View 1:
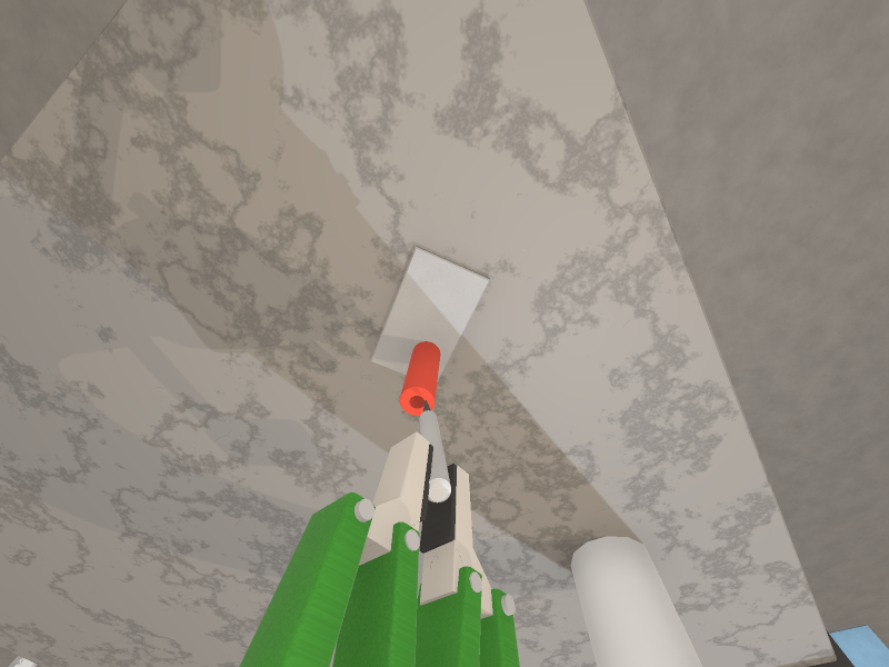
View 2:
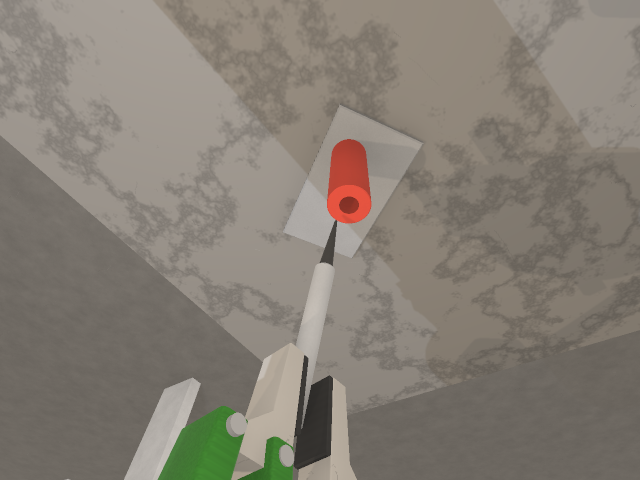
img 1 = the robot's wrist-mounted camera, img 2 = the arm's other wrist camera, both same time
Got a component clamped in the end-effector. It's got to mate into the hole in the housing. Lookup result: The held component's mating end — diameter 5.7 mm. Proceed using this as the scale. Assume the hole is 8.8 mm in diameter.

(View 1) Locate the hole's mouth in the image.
(417,402)
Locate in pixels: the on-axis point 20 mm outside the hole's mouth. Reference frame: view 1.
(412,426)
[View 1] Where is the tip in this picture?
(425,401)
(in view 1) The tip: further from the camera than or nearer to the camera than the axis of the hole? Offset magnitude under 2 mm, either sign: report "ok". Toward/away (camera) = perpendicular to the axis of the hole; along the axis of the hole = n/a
Nearer
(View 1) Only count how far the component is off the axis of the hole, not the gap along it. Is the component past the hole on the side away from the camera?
No
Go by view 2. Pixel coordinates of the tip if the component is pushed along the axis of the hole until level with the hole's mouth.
(336,214)
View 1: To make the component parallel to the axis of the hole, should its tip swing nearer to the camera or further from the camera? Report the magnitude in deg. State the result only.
Nearer, 19.0°
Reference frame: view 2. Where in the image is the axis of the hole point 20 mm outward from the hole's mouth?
(349,230)
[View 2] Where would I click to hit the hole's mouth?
(349,205)
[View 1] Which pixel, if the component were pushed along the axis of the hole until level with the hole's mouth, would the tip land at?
(426,395)
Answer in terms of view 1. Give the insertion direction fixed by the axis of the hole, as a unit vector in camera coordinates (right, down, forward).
[0.05, -0.43, 0.90]
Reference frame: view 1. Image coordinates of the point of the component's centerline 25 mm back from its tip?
(428,418)
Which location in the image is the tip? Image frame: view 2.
(336,221)
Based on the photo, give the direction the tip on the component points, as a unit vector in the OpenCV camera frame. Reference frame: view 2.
[0.20, -0.79, 0.58]
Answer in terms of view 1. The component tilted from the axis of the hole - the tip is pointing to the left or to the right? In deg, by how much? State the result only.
Left, 5.1°
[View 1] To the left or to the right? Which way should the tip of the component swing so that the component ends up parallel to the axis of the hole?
Right
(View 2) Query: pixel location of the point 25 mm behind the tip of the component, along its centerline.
(325,268)
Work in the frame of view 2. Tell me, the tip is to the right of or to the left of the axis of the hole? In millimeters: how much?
Left, 5.6 mm
